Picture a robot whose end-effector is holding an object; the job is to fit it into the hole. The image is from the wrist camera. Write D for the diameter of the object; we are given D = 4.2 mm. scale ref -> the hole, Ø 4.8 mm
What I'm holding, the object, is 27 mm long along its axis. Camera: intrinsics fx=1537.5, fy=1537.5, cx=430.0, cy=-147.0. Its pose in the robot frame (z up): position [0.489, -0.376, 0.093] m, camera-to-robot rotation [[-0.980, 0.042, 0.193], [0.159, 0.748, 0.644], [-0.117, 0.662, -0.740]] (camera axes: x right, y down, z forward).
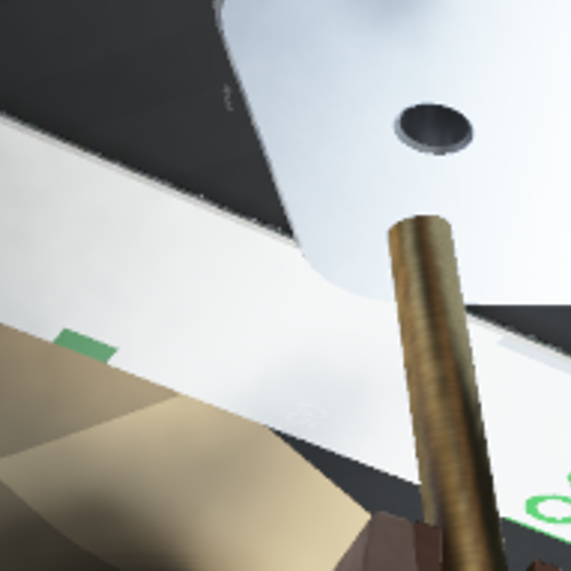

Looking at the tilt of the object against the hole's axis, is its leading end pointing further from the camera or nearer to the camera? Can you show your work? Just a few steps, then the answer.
If it were straight, the object would be seen about 56° from end-on
It's seen about 62° from end-on
Its rear end leans 62 - 56 = 6° further from the camera, so its leading end points nearer to the camera
Answer: nearer
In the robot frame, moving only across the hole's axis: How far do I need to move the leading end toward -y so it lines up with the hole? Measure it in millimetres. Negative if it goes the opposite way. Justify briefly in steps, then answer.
Move to the right ≈ 0.0 mm, along [-0.97, 0.25, 0.00]
Move further from the camera ≈ 1.1 mm, along [0.25, 0.97, 0.00]
y: 0.0 × 0.25 + 1.1 × 0.97 = 1.1 mm
Answer: -1.1
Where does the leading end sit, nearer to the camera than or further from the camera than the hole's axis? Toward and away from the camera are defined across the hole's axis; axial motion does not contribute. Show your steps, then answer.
Leading end at (419, 231), hole at (433, 129)
Gap along the axis ≈ 9.0 mm
Pushed straight in, it lands at (435, 119)
Its miss has a component of 10.2 px nearer to the camera
Scale that way ≈ 9.13 px/mm
Offset = 10.2 / 9.13 = 1.1 mm
Answer: nearer
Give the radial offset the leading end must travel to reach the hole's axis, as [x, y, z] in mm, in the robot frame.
[0.3, 1.1, 0.0]
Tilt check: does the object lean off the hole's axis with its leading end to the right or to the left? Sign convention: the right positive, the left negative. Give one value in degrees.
-15
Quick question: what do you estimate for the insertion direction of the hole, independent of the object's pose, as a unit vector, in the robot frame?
[0.00, 0.00, -1.00]
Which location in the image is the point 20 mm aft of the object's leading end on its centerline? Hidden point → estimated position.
(467, 557)
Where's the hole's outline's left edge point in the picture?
(398, 124)
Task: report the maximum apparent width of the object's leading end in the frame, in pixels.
66 px
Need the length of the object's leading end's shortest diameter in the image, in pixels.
32 px
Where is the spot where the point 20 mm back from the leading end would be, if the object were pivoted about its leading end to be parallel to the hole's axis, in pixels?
(373, 543)
